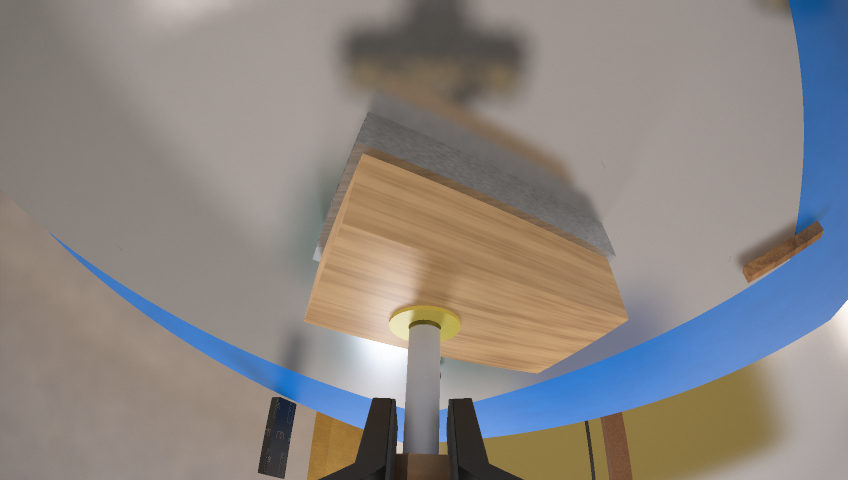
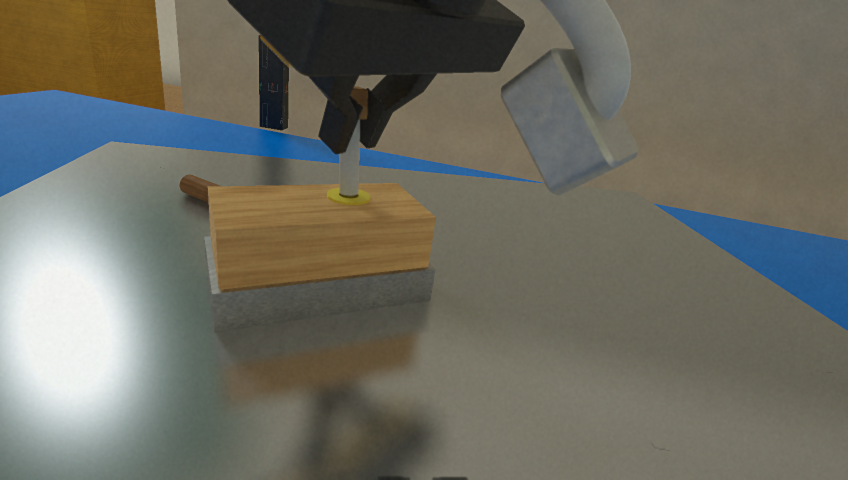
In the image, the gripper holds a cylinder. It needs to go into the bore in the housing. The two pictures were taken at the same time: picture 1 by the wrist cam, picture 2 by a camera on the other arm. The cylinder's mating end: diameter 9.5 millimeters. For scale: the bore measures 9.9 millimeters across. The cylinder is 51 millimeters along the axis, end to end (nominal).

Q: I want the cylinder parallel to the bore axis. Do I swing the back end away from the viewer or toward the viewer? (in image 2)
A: toward
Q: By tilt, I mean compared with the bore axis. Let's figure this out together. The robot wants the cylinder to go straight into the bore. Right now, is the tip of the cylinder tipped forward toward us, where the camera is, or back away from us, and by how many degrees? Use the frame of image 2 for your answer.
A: Forward toward us, 3.3 degrees.
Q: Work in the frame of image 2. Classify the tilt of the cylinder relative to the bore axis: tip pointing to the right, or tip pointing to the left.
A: right
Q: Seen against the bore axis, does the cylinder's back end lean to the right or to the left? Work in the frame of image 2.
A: left
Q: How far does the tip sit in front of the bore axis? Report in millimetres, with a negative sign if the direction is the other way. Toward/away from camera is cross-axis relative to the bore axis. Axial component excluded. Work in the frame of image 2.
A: 0.1
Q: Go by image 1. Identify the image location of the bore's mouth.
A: (424, 327)
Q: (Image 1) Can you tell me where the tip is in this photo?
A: (424, 329)
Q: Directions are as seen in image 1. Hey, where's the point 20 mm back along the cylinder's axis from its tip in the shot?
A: (422, 393)
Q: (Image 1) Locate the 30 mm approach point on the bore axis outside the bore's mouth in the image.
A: (421, 424)
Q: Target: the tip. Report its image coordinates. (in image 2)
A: (348, 193)
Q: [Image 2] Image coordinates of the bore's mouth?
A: (348, 194)
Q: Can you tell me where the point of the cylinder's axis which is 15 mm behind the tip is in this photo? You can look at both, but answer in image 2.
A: (349, 164)
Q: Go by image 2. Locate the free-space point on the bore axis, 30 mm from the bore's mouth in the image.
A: (353, 135)
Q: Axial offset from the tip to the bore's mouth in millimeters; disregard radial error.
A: 0.6 mm
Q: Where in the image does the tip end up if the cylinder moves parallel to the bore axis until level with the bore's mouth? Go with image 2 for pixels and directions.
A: (348, 194)
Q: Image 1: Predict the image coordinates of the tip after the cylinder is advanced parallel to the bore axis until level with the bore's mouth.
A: (424, 327)
